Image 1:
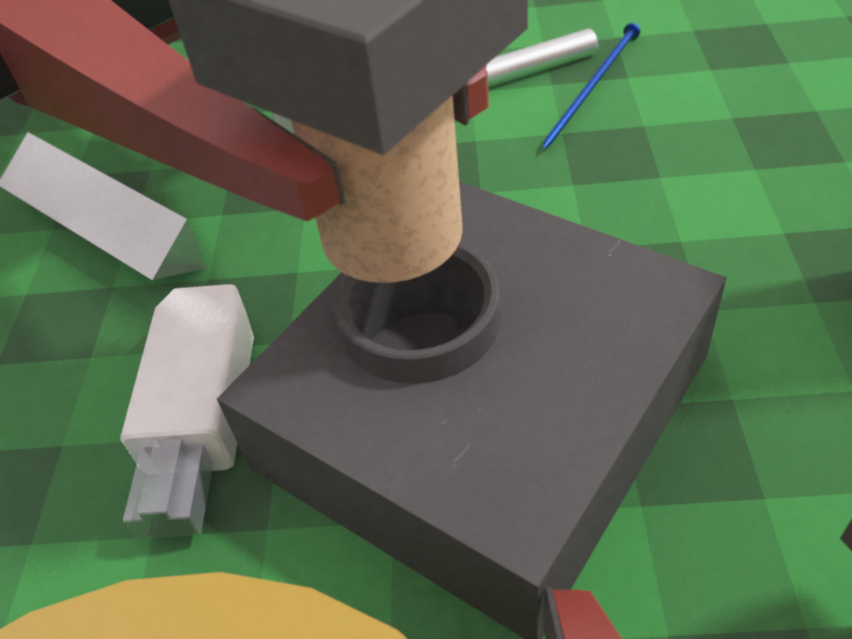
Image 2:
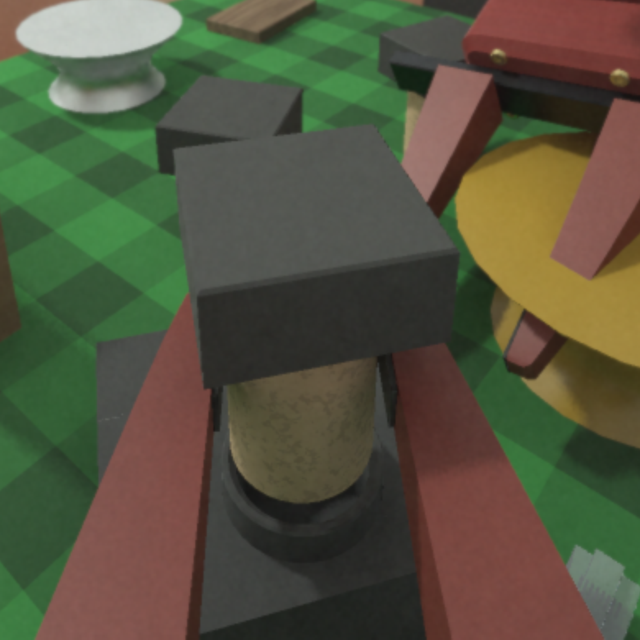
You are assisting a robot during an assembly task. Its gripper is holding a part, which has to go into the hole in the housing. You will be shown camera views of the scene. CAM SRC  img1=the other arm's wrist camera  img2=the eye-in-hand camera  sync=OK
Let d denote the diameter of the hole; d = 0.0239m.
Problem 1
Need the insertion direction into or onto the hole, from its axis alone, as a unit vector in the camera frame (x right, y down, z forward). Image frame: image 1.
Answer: [0.09, 0.66, 0.75]

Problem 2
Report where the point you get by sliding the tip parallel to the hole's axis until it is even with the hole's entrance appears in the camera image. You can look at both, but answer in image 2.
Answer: (300, 478)

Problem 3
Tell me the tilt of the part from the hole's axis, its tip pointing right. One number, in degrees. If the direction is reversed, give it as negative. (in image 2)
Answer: 0

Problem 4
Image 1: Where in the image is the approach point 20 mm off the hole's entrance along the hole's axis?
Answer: (402, 204)

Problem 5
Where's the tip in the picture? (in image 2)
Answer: (301, 438)

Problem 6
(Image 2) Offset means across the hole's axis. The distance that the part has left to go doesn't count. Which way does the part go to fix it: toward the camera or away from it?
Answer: Away from the camera, 4.8 mm.

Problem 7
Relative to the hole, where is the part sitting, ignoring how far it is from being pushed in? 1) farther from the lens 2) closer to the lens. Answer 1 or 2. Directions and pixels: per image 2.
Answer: 2

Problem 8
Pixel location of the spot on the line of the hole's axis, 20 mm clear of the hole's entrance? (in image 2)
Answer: (303, 369)

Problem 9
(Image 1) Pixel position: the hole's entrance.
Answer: (415, 292)

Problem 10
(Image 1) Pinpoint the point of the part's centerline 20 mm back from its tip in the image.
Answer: (376, 138)

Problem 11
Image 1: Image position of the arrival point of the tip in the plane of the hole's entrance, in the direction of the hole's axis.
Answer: (399, 277)

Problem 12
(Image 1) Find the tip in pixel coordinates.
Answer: (392, 237)

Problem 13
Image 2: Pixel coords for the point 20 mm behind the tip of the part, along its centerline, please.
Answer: (301, 348)

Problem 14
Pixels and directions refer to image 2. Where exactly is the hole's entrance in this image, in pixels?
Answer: (302, 453)
